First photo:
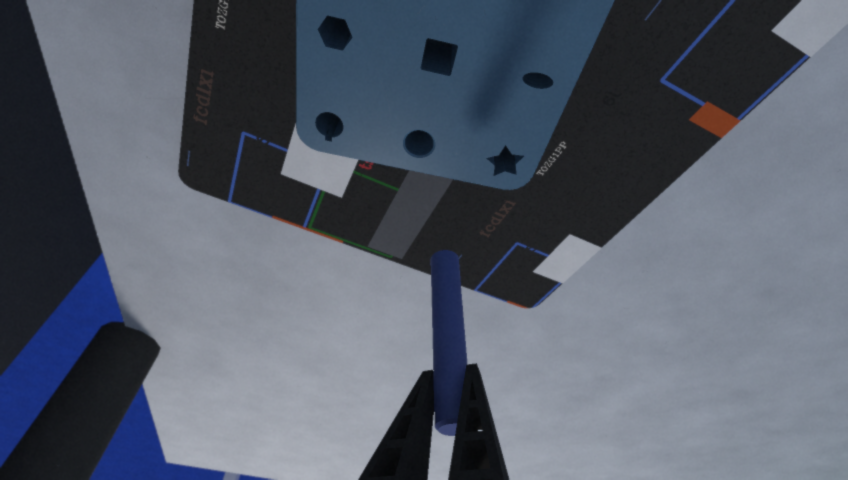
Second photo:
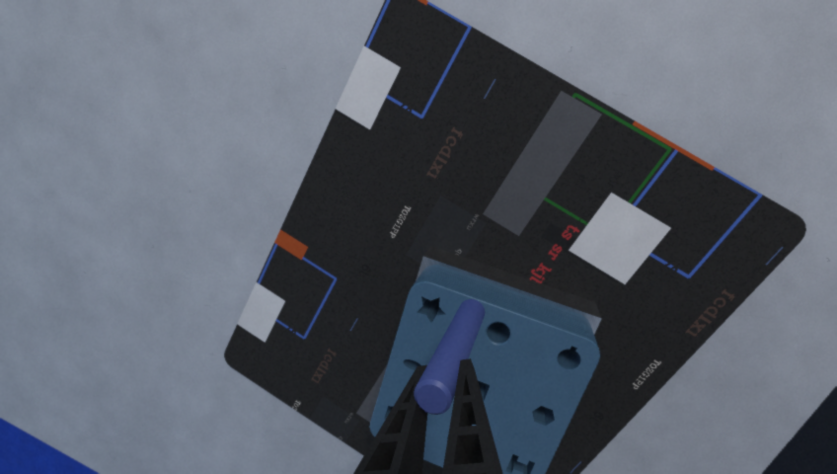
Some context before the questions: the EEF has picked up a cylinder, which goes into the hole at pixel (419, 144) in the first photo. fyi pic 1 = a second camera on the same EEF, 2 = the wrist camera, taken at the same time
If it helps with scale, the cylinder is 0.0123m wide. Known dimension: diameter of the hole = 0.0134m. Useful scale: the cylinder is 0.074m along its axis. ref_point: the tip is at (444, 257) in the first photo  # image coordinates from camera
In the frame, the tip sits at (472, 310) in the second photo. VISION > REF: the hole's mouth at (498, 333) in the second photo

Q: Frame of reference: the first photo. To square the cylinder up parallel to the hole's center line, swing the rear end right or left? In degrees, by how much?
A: 4° left

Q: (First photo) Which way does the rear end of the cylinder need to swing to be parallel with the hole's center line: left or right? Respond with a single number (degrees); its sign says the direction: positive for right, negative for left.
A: -4

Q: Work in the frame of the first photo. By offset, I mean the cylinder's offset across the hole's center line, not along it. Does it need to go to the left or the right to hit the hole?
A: left

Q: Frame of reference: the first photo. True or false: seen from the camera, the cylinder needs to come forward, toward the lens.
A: True

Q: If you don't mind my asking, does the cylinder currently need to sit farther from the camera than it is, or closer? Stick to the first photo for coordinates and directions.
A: closer

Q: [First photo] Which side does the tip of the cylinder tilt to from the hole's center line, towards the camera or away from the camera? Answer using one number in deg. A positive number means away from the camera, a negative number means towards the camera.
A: -1

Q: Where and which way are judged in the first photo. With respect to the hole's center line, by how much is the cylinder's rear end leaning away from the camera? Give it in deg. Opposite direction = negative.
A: 1
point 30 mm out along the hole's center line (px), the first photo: (414, 182)
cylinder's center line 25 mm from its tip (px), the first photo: (447, 304)
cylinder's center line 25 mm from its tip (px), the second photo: (462, 332)
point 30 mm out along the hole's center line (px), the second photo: (495, 360)
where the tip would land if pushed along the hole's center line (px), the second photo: (480, 279)
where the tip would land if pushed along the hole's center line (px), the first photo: (446, 198)

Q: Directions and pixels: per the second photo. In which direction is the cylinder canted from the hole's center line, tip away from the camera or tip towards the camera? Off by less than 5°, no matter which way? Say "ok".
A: ok

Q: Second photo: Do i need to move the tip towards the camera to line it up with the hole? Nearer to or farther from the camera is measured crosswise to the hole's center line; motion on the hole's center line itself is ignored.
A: no

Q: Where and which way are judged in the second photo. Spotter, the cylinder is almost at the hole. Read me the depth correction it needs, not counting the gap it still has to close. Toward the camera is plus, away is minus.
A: -30.2 mm

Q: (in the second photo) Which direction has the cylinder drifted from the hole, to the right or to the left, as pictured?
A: It has drifted to the left.

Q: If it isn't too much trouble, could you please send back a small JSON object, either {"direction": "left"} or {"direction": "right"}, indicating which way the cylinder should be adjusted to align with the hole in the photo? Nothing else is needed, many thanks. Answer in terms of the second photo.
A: {"direction": "right"}

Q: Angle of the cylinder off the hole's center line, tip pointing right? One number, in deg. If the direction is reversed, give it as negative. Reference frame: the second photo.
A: 4
